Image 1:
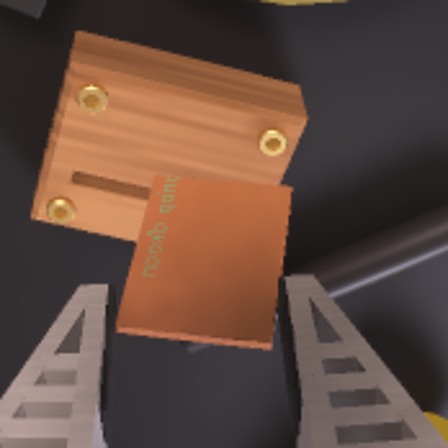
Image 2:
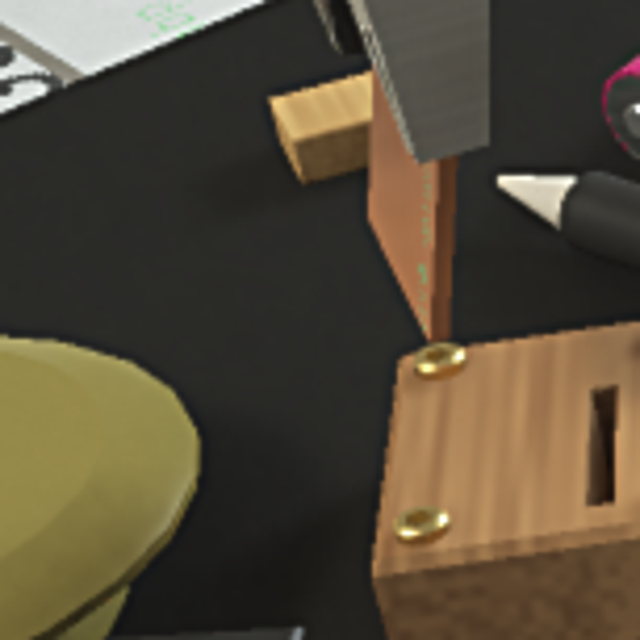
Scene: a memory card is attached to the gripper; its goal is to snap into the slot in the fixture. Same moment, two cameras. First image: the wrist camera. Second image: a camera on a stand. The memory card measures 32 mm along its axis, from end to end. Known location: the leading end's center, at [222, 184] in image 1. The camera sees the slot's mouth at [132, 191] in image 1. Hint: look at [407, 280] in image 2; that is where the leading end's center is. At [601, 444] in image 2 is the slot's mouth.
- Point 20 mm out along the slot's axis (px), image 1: [129, 256]
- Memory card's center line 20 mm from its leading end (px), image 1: [205, 275]
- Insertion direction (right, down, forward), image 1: [0.05, -0.54, 0.84]
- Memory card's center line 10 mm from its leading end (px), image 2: [410, 205]
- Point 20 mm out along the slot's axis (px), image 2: [566, 288]
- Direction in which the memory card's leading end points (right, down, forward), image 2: [-0.17, 0.75, 0.64]
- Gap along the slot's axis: 17.6 mm
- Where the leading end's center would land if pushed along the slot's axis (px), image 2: [442, 414]
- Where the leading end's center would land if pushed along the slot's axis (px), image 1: [217, 129]

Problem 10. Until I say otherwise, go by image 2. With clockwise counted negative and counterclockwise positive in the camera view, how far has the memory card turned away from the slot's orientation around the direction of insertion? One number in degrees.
+19°

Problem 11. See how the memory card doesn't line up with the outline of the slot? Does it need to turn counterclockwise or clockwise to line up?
clockwise

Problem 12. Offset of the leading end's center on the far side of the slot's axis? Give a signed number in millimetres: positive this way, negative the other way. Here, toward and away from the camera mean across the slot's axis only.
14.5

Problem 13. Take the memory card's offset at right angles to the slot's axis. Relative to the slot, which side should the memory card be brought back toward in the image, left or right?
Right

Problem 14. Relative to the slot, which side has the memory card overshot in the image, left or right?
Left

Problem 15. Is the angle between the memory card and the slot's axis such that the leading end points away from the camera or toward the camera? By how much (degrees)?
Away, 9°

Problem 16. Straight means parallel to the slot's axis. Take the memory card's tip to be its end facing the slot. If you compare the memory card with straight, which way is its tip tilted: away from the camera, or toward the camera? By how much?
Away from the camera, 9 degrees
